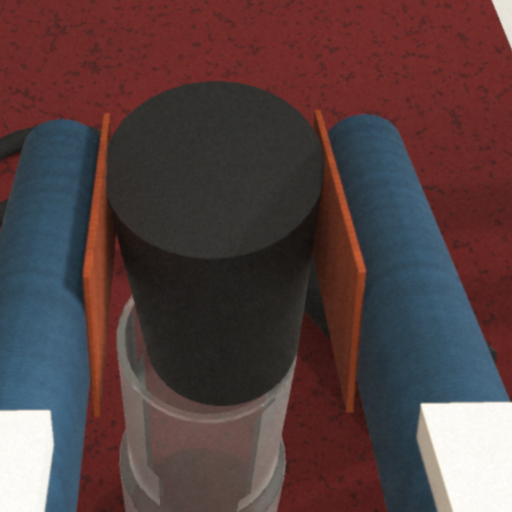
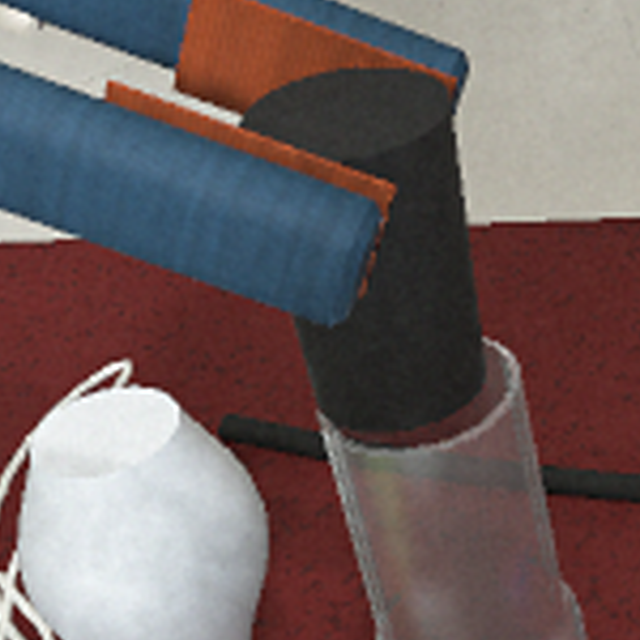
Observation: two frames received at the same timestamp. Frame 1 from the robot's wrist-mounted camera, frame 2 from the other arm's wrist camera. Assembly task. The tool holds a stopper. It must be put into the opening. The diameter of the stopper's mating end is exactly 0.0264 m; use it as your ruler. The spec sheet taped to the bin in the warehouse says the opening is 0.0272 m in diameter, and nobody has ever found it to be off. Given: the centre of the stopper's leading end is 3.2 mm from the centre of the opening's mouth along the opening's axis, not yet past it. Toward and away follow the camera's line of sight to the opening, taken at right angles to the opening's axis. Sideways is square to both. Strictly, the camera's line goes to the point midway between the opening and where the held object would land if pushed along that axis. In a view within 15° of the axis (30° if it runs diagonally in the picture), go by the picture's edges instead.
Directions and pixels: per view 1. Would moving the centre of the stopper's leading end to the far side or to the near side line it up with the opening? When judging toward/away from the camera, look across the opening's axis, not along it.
far side
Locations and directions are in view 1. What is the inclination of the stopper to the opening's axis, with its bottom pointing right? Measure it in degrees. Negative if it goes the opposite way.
3
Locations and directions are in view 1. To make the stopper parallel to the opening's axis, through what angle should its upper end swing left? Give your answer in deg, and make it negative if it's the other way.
-3
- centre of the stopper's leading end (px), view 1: (221, 334)
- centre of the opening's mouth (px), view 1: (207, 335)
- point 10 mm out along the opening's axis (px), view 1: (208, 306)
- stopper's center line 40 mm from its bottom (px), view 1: (214, 190)
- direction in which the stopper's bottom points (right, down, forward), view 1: [0.05, 0.60, 0.80]
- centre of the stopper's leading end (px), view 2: (402, 382)
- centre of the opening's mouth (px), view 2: (419, 389)
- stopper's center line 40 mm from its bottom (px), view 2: (354, 147)
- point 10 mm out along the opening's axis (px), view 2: (407, 337)
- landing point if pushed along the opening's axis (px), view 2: (406, 399)
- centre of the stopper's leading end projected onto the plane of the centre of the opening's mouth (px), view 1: (221, 343)
